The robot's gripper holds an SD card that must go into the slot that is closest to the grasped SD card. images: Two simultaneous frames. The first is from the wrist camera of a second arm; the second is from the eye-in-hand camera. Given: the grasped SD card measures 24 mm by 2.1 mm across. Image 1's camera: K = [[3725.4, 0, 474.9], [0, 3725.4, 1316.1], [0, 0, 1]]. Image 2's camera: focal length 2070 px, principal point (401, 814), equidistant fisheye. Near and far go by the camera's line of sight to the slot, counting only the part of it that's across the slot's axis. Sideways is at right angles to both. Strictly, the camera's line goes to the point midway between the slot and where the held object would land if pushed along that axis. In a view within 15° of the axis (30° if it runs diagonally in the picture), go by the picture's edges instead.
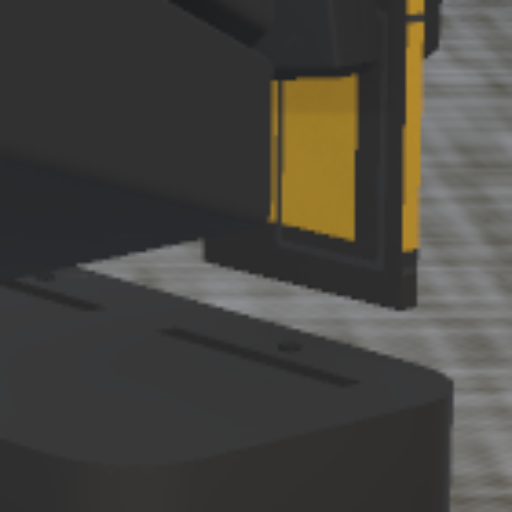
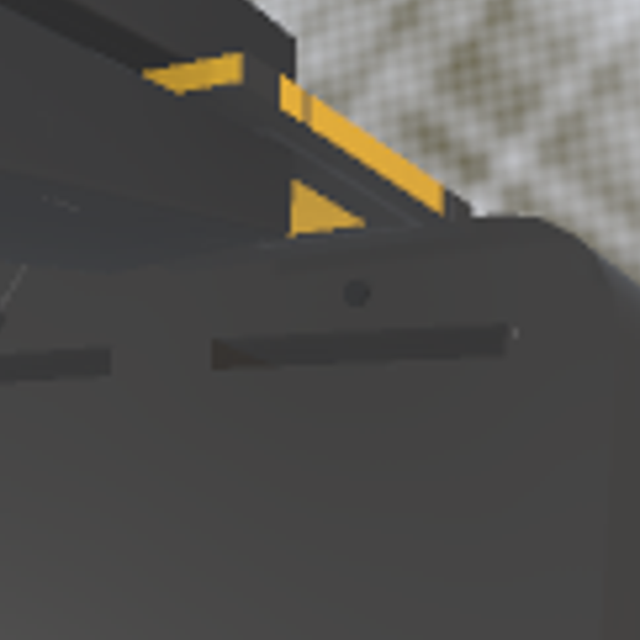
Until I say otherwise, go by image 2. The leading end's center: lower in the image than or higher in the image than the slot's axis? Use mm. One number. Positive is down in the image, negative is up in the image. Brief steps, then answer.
Leading end at (320, 240), slot at (353, 346)
Gap along the axis ≈ 5.2 mm
Pushed straight in, it lands at (353, 259)
Its miss has a component of 77.2 px up in the image
Scale that way ≈ 13.47 px/mm
Offset = 77.2 / 13.47 = 5.7 mm
So: -5.7
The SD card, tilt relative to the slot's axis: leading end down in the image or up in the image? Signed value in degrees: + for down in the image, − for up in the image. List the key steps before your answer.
Leading end at (320, 240)
10 mm back along its center line: (251, 202)
If it were straight, that would be at (251, 202)
The difference has a component of 0.0 px down in the image
At about 14.63 px/mm, that's 0.0 / 14.63 = 0.0 mm
Its back end leans asin(0.0 / 10) = 0° that way
So: 0
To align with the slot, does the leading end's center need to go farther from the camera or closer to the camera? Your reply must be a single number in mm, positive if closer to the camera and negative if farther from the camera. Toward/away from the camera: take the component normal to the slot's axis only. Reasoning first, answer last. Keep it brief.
Image 2: leading end at (320, 240), slot at (353, 346)
Image 1: leading end at (308, 285), slot at (256, 356)
Let g be the gap along the axis, d the offset away from image 2's camera, and s the offset downward in image 2
s ≈ -5.7 mm
In image 2 it looks 5.6 mm out along the axis: 0.51 g + 0.86 d + 0.03 s = 5.6
In image 1 it looks 6.3 mm out along the axis: 0.97 g + 0.24 d - 0.07 s = 6.3
Solving: g = 5.2 mm, d = 3.6 mm
So: 3.6
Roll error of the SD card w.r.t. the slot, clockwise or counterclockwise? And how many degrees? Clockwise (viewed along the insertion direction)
counterclockwise, 3°
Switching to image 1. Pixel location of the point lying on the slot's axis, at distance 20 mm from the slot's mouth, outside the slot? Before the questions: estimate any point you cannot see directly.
(258, 124)
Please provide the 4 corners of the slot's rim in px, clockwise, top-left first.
(154, 331), (175, 327), (363, 382), (343, 387)
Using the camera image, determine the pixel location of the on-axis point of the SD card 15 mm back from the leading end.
(310, 112)
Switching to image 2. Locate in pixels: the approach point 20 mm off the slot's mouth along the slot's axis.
(214, 279)
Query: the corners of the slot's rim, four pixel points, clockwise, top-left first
(212, 338), (507, 323), (505, 356), (210, 370)
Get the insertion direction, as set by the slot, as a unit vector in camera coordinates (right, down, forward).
[0.43, 0.02, 0.90]
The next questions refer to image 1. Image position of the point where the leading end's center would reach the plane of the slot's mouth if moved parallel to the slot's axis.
(307, 343)
